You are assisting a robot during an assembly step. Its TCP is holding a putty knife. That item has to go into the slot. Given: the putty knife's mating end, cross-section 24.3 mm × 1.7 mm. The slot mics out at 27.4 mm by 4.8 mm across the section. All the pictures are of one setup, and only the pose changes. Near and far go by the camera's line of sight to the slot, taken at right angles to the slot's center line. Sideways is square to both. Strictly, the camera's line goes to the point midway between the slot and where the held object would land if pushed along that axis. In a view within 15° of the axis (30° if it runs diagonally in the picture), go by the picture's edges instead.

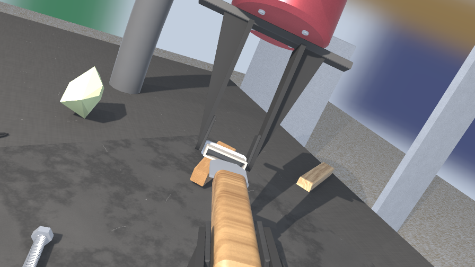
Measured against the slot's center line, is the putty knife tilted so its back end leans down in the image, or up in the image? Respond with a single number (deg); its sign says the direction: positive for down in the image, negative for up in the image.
+13
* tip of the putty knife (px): (227, 162)

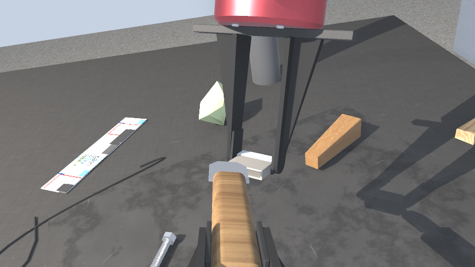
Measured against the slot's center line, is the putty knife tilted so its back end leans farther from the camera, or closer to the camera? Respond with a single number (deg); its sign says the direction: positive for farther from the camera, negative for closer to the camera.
-25
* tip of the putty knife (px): (227, 162)

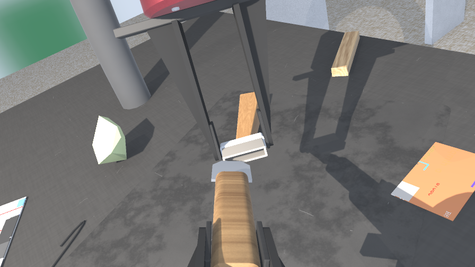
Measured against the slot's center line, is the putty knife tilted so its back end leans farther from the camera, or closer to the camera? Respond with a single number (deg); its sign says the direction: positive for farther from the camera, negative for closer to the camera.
+1
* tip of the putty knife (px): (230, 161)

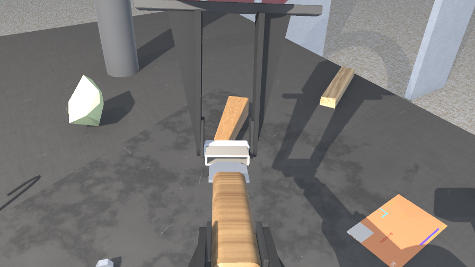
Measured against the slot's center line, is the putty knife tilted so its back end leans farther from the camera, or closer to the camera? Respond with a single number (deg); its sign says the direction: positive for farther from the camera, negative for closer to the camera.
0
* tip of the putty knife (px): (227, 162)
